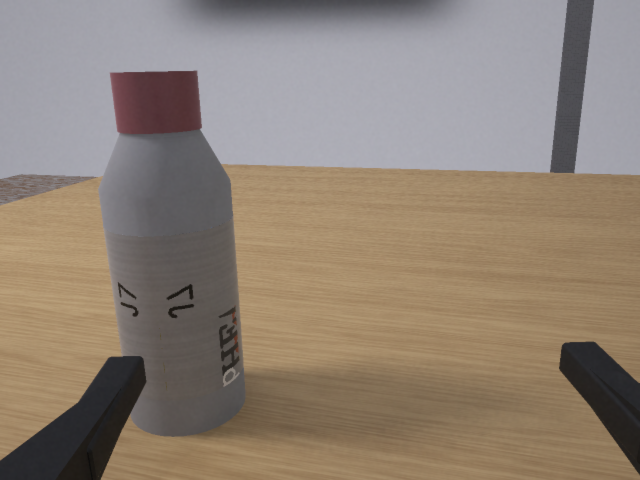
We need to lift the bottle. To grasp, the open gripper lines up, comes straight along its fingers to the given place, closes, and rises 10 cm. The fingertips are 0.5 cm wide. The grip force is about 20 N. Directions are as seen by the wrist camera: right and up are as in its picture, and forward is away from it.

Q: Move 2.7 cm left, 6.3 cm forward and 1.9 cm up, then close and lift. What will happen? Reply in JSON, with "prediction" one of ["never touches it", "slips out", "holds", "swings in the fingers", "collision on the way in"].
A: {"prediction": "collision on the way in"}
